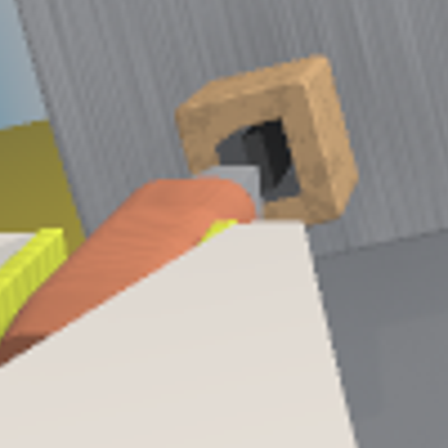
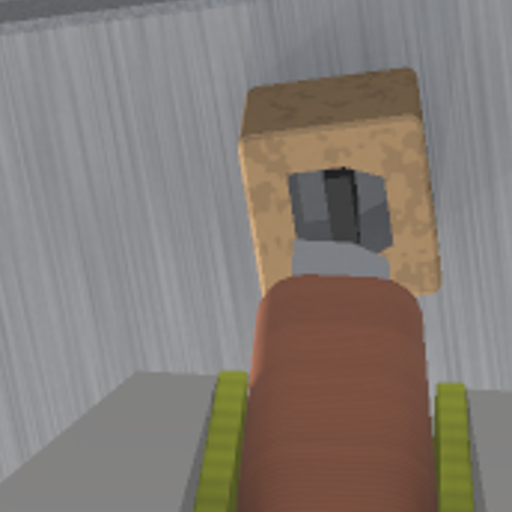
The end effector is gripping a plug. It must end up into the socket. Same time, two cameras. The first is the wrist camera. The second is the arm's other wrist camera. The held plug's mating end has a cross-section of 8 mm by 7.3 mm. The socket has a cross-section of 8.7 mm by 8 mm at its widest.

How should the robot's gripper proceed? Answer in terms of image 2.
Twist the plug 11° counterclockwise, as seen from its rear end. Then guide it straight in.
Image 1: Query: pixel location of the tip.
(225, 206)
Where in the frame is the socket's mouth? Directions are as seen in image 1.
(257, 164)
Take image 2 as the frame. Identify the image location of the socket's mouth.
(341, 217)
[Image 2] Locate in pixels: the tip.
(339, 289)
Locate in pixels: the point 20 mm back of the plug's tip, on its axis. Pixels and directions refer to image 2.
(337, 400)
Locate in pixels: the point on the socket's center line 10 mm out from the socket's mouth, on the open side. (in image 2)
(340, 260)
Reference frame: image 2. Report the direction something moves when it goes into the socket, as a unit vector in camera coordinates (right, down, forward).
[-0.02, -0.39, 0.92]
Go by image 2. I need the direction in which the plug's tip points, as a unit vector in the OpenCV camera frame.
[-0.02, -0.39, 0.92]
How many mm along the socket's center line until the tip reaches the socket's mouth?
16.0 mm
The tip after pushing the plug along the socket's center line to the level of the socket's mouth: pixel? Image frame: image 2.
(340, 217)
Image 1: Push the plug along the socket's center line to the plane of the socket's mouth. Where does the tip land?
(257, 164)
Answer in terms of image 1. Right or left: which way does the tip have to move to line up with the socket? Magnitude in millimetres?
0.1 mm left
